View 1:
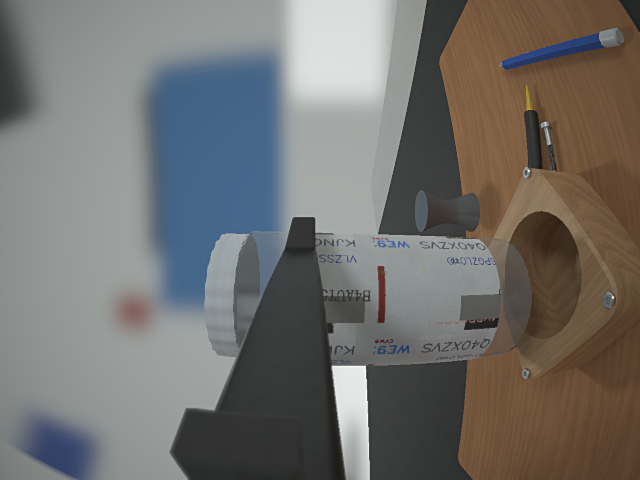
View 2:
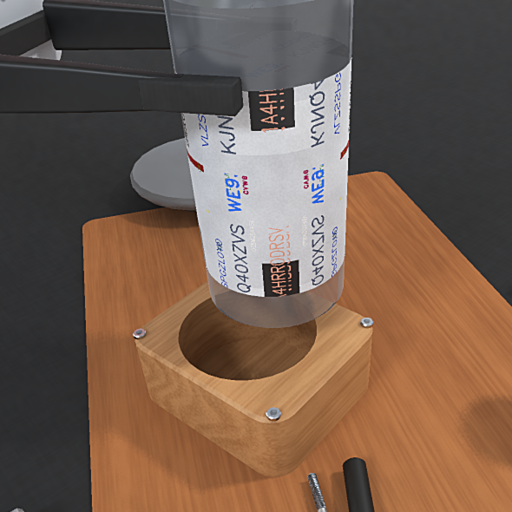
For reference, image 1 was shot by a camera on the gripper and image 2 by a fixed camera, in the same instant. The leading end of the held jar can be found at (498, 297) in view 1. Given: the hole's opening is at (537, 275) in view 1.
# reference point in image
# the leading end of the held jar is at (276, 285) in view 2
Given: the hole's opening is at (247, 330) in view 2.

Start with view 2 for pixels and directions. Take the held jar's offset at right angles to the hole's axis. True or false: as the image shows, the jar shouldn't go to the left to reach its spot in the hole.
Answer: False

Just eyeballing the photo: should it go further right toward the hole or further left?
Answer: It should go further left.

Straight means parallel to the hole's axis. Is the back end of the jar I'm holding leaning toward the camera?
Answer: Yes.

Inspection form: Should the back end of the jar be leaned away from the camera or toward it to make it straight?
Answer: The back end should be leaned 2° away from the camera.

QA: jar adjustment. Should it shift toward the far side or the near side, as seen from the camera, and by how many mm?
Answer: Near side, 13.5 mm
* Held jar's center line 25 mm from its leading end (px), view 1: (458, 298)
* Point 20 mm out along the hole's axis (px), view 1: (507, 277)
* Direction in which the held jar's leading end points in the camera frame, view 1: [1.00, 0.03, 0.01]
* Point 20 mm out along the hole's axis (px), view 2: (244, 296)
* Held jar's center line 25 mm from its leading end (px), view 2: (273, 241)
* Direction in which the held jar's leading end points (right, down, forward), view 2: [0.05, 0.75, 0.66]
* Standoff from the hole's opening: 14.5 mm
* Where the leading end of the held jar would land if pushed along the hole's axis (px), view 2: (277, 309)
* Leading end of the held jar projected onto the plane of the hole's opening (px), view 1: (519, 295)

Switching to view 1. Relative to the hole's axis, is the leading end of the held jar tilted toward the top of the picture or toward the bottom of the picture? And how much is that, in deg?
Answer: 2° down

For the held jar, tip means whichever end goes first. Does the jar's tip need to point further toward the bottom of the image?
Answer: No
